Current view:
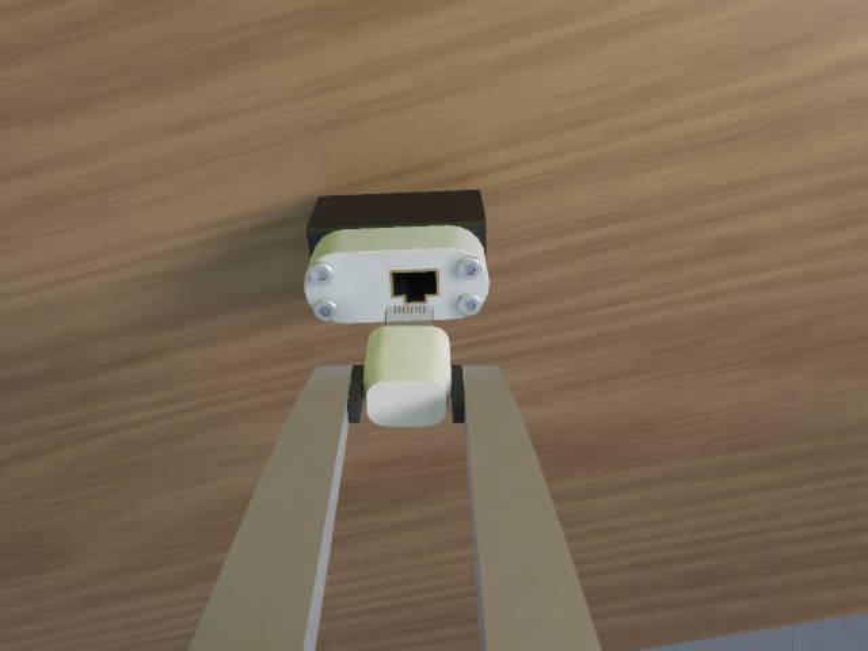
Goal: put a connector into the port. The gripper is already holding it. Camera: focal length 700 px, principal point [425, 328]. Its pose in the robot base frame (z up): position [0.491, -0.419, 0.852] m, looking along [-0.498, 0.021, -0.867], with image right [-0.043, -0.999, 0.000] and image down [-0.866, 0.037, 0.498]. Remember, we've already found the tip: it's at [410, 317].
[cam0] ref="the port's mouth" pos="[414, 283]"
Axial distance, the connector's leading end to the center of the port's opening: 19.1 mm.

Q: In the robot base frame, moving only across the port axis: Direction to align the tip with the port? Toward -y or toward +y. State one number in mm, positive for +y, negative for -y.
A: -0.9
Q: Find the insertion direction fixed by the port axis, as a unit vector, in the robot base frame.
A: [0.00, 0.00, -1.00]
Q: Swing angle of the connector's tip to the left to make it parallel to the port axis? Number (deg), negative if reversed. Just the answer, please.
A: 0
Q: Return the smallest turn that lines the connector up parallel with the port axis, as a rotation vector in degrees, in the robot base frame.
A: [0, 0, 0]
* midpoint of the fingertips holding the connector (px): [407, 374]
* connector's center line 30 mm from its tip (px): [407, 386]
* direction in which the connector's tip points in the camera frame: [0.00, -0.50, 0.87]
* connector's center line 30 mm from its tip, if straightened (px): [407, 386]
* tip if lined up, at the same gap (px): [413, 317]
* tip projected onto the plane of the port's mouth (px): [411, 282]
